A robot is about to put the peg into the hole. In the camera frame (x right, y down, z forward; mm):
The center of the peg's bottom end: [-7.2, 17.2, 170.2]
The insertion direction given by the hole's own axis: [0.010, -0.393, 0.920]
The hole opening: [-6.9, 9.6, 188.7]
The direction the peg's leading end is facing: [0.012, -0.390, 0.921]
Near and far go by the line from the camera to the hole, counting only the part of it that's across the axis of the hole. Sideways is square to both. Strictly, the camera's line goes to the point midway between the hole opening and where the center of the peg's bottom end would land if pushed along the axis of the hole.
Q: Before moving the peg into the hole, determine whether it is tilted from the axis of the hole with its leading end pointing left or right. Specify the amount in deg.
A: Right, 0.2°
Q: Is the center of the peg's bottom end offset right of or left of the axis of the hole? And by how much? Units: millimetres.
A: Left, 0.1 mm
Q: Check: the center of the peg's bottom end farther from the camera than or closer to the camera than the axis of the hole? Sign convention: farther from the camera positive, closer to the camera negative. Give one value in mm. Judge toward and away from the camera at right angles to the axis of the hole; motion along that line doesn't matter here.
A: -0.3
